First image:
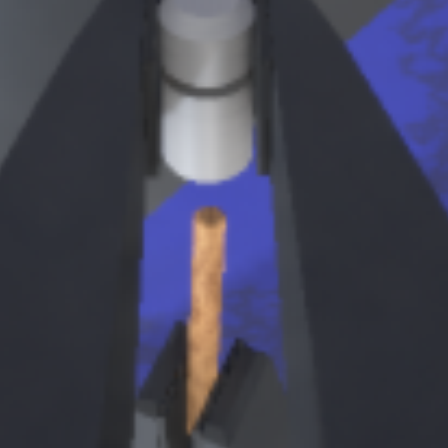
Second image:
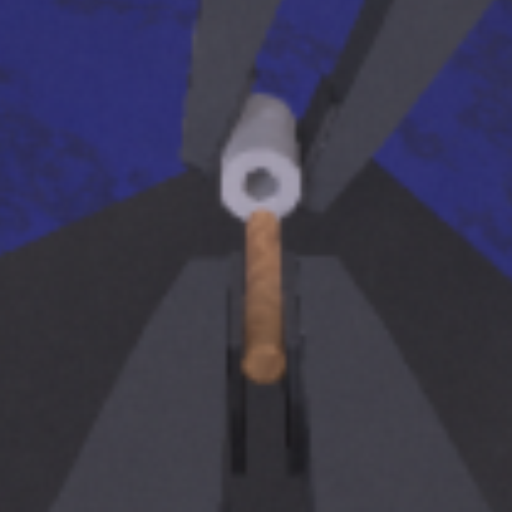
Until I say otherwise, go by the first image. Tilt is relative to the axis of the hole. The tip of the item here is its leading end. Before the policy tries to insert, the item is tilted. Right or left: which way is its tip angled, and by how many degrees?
Right, 2.5 degrees
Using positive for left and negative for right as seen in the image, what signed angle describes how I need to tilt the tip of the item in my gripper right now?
2.5°
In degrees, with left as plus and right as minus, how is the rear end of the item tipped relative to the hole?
+2.5°
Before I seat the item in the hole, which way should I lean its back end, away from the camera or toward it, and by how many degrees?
Away from the camera, by 5.2 degrees.
